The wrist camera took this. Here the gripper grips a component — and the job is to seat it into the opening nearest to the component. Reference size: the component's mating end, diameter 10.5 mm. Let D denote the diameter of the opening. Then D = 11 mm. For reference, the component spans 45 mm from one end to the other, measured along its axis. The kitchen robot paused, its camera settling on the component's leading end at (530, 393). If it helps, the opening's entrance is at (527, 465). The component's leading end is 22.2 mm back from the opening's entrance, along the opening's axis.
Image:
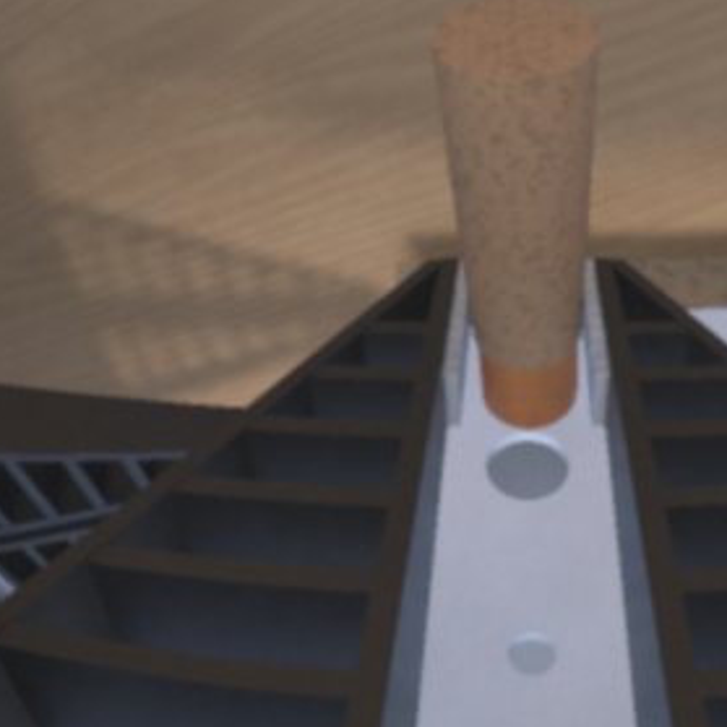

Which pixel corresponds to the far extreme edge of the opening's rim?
(527, 432)

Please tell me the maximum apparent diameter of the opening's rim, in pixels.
83

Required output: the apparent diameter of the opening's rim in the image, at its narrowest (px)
67

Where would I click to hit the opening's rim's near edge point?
(527, 500)

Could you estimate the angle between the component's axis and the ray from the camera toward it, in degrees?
37.8

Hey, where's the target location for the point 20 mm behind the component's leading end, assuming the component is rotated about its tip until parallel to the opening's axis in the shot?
(530, 262)

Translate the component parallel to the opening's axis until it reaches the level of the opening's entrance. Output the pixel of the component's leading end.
(529, 497)

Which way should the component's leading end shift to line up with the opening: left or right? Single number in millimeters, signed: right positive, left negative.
-0.2

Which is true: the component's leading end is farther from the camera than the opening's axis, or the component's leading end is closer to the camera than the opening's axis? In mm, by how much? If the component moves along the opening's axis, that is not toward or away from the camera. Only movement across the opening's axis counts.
5.0 mm closer

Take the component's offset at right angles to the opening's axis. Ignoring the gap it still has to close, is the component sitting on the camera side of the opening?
Yes
